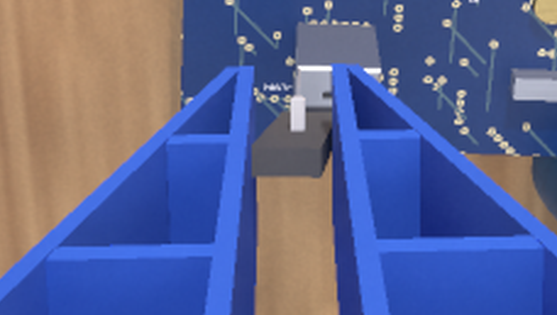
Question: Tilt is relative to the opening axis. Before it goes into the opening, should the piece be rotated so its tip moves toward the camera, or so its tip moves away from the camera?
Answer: It should be rotated so its tip moves toward the camera.

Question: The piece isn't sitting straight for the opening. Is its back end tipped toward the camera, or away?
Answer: Toward

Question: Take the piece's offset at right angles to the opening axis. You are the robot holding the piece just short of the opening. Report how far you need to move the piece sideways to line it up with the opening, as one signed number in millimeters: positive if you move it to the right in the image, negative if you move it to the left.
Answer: +2.3 mm

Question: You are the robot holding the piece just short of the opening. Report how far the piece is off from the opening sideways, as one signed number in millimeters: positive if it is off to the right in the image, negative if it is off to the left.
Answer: -2.3 mm

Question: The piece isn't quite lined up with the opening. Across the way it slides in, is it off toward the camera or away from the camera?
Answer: toward

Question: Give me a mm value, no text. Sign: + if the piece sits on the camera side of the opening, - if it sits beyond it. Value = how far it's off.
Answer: 4.5

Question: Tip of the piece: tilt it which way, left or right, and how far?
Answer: 5° to the left

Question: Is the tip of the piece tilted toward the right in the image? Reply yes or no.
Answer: yes

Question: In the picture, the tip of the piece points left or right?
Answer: right
